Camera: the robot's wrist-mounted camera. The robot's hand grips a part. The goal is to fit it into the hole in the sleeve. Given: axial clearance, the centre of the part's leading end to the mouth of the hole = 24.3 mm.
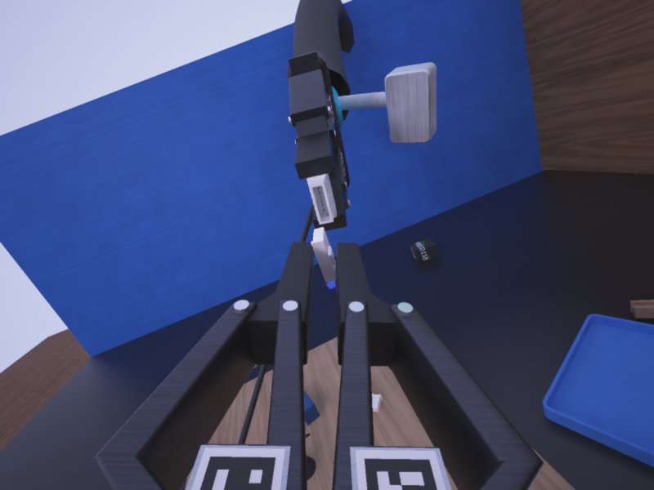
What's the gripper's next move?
Turn the part 3.8° clockwise, as seen from its tail end. Move the part 3 mm left and 12 mm to the near side. Then guide it straight in.
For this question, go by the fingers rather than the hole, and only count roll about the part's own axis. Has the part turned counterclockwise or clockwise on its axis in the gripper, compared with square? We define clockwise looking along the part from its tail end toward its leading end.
Counterclockwise
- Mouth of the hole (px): (321, 204)
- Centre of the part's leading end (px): (324, 245)
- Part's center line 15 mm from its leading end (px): (324, 262)
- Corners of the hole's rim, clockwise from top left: (311, 187), (321, 185), (330, 220), (321, 222)
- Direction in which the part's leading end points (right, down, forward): [0.01, -0.49, 0.87]
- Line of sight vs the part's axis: 29.8°
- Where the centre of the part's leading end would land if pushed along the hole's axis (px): (325, 223)
